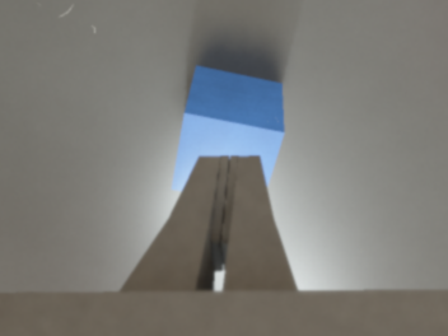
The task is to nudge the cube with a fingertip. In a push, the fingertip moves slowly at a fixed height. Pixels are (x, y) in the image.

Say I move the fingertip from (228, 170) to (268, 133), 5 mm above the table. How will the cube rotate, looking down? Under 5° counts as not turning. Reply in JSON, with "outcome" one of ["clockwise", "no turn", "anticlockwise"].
{"outcome": "anticlockwise"}
